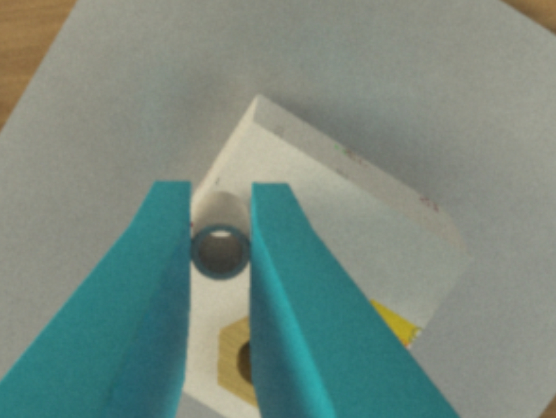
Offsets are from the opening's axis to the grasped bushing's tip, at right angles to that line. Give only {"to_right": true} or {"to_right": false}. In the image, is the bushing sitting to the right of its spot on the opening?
{"to_right": false}

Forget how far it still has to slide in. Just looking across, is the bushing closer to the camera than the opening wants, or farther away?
closer

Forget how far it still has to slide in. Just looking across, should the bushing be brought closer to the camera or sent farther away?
farther away

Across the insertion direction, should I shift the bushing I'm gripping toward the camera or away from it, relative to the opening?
I should shift it away from the camera.

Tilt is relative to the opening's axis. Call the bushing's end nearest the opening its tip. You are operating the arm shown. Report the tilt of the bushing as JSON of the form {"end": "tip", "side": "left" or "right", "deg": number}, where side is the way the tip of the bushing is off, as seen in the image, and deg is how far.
{"end": "tip", "side": "left", "deg": 4}

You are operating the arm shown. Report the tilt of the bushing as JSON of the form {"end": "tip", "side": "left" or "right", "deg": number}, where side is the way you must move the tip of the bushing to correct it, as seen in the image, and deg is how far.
{"end": "tip", "side": "right", "deg": 4}
